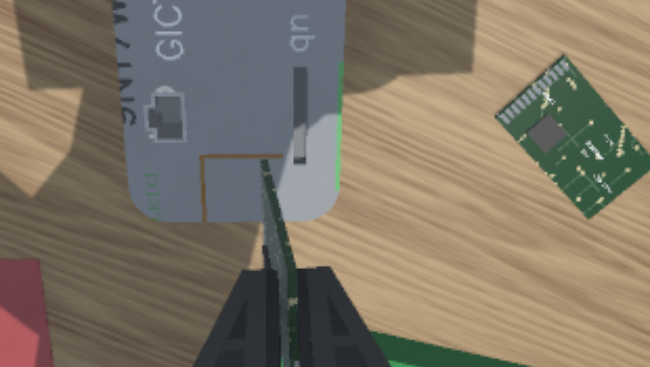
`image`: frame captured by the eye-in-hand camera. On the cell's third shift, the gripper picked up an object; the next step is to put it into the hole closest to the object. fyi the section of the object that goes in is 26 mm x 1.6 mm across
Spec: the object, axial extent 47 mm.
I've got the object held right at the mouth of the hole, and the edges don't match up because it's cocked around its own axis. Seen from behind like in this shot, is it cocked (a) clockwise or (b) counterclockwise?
b

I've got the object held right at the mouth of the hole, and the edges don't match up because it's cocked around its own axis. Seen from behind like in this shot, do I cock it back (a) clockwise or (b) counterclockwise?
a

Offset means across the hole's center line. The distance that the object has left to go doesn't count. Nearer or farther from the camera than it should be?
nearer

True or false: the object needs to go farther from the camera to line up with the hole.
True

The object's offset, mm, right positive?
-9 mm

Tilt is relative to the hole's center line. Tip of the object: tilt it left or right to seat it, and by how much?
Right by 6°
